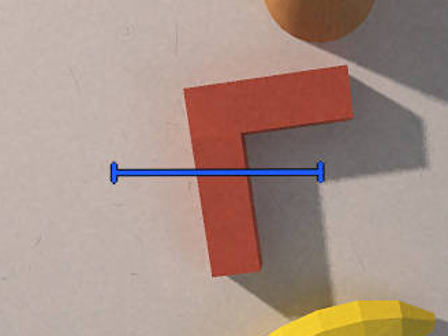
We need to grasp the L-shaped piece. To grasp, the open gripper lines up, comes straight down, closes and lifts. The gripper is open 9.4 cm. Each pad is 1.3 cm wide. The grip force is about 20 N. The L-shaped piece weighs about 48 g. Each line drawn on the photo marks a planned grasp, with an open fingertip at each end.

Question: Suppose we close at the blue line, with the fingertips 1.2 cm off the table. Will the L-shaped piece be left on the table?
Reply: No
